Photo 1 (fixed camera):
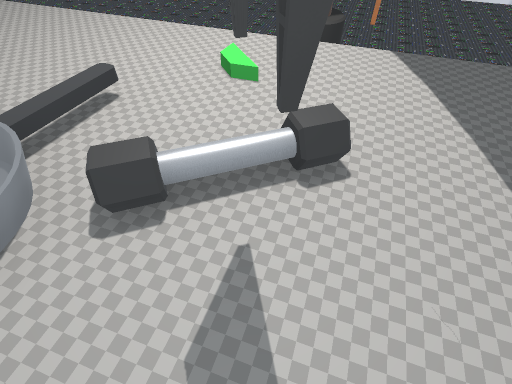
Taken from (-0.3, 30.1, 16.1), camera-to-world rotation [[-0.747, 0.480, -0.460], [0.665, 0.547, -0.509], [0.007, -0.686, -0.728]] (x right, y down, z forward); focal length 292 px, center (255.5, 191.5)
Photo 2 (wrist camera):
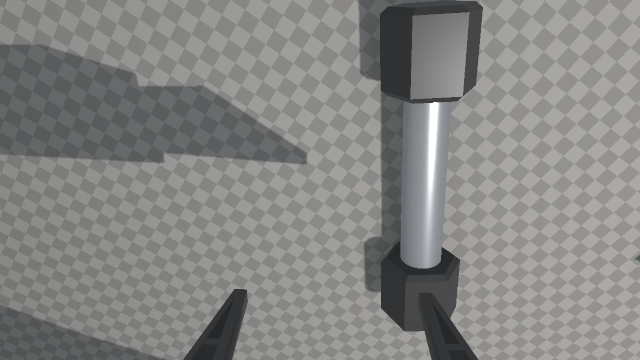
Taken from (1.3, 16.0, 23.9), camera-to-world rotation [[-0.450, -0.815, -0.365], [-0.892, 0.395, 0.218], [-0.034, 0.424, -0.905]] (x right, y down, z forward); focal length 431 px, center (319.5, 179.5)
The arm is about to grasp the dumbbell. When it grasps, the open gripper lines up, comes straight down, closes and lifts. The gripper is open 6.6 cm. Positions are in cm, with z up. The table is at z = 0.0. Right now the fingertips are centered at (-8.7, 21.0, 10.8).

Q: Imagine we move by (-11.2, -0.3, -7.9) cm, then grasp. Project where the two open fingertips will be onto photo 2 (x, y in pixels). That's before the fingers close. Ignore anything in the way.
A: (363, 336) and (466, 338)

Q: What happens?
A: The fingers miss it, and close on air.
